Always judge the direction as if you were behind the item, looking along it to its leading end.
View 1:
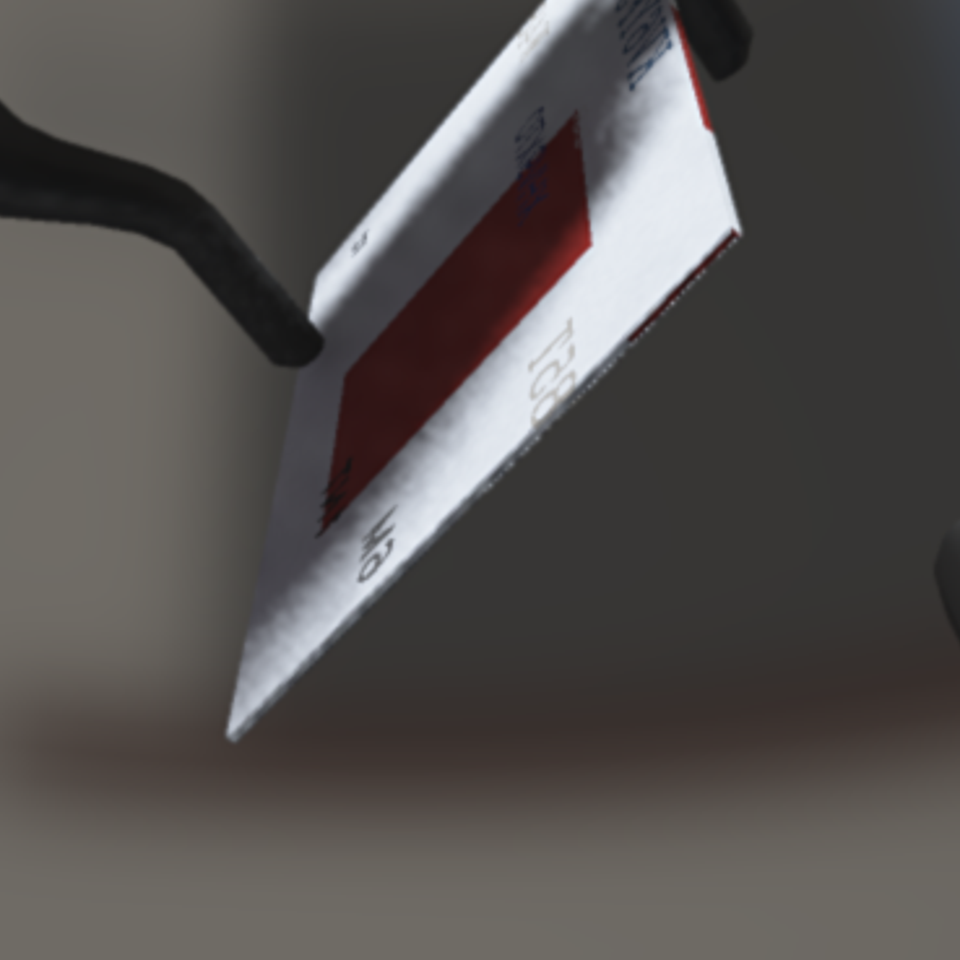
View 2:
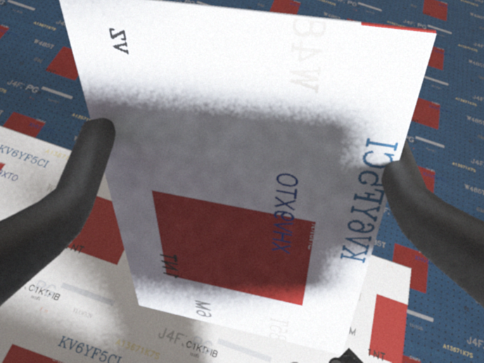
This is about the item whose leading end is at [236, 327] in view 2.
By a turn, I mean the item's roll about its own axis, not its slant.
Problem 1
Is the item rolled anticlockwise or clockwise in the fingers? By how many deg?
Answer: 15° clockwise
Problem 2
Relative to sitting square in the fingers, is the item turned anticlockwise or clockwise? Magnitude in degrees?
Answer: 15° clockwise
